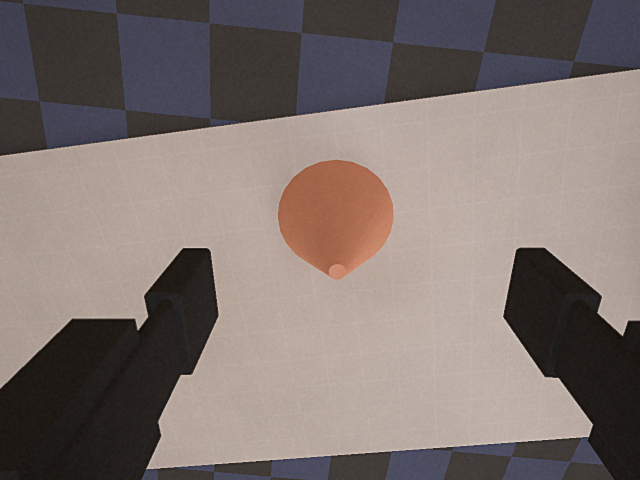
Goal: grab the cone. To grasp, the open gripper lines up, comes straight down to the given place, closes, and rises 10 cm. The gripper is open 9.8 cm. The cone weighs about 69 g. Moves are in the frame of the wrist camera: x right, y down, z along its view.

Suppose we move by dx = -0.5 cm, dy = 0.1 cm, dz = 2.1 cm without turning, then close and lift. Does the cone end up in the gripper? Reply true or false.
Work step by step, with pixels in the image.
Open fingertips: [215, 281] and [469, 281]
Their height above the table: 7.2 cm
Way in: clear.
Between the pads: nothing. They close 0.7 cm short of it.
Answer: false

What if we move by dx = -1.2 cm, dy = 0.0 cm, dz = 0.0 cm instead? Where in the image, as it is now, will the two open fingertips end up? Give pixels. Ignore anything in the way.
[179, 283] and [471, 283]

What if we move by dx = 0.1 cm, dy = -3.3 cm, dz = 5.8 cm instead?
[249, 202] and [454, 201]

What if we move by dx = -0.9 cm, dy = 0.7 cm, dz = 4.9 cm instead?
[223, 288] and [439, 288]

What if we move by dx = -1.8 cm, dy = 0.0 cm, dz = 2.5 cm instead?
[187, 277] and [434, 277]
